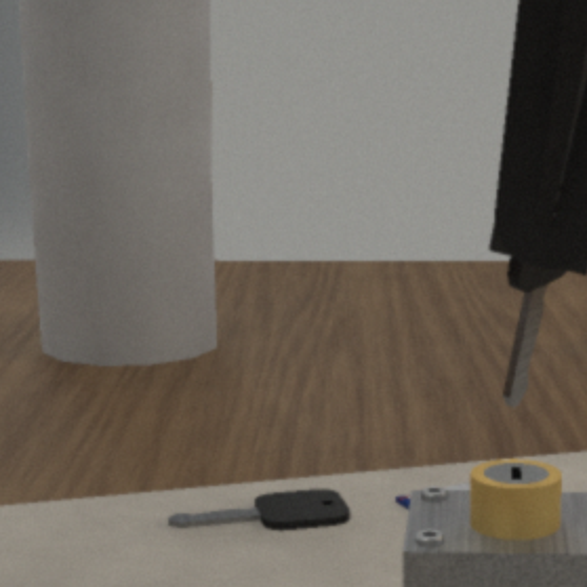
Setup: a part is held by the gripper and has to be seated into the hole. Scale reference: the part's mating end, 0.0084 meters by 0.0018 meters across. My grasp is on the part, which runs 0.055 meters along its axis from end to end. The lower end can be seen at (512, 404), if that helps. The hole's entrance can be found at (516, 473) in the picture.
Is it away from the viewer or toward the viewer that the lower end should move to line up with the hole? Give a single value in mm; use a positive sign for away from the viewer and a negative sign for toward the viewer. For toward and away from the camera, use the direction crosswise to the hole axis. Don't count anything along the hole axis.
2.1

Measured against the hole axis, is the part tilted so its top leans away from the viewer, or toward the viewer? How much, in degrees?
toward, 7 degrees

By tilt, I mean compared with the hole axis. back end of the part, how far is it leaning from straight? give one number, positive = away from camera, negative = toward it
-7°
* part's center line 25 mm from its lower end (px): (535, 295)

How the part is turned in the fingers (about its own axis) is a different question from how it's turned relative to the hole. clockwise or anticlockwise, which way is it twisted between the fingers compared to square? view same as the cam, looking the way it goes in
clockwise
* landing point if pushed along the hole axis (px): (510, 476)

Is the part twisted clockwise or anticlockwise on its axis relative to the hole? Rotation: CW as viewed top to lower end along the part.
clockwise

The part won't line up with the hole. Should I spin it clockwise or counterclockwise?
Spin it 28° counterclockwise.

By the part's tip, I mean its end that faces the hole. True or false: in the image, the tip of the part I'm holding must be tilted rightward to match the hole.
True
